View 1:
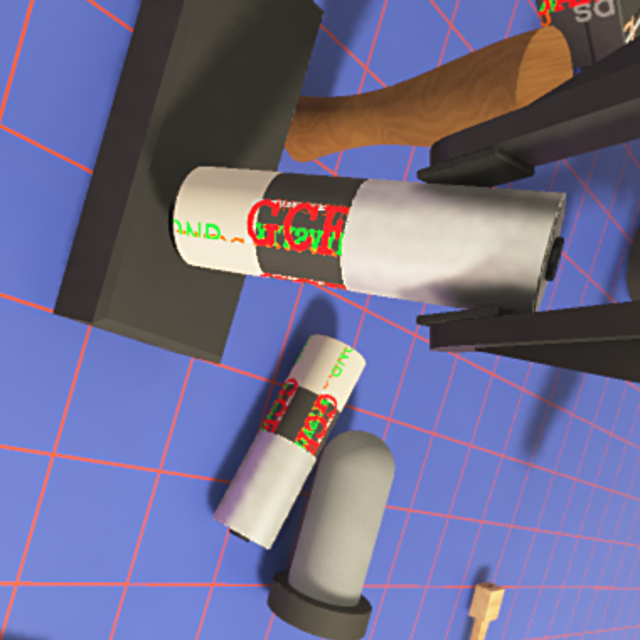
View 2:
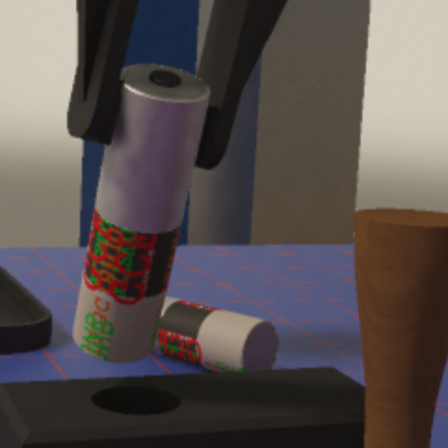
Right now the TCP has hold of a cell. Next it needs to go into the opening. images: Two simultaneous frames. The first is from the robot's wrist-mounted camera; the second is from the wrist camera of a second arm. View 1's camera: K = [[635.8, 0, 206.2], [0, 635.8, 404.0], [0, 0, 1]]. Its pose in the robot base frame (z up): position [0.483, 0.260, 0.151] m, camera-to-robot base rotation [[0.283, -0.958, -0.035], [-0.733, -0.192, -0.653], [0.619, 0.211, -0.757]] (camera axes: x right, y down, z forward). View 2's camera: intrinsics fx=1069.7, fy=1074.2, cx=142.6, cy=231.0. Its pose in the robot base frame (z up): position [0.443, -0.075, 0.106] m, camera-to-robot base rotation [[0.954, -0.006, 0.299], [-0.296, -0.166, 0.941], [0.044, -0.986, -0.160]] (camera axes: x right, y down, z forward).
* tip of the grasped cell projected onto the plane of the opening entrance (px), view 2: (111, 387)

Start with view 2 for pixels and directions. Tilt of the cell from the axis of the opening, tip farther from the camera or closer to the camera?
farther

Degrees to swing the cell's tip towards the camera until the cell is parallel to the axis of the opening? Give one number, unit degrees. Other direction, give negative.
20
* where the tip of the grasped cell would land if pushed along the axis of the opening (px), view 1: (166, 217)

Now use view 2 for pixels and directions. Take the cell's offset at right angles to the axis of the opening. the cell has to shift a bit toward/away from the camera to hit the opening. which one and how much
toward, 10 mm

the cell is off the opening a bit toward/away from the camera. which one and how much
away, 10 mm
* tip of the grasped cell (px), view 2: (113, 338)
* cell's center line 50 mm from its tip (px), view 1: (429, 244)

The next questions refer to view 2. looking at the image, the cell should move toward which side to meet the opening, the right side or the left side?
the right side
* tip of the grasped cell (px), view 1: (199, 217)

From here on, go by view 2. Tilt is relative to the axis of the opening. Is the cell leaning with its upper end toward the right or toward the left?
Its upper end is leaning toward the right.

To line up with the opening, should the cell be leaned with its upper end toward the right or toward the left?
Its upper end should be leaned toward the left.
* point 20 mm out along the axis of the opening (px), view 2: (139, 320)
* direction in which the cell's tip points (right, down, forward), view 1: [-0.85, -0.24, 0.47]
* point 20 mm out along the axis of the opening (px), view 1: (260, 221)
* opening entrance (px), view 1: (205, 222)
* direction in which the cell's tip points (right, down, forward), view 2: [-0.17, 0.86, 0.48]
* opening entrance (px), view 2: (136, 400)
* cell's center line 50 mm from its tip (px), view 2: (148, 162)
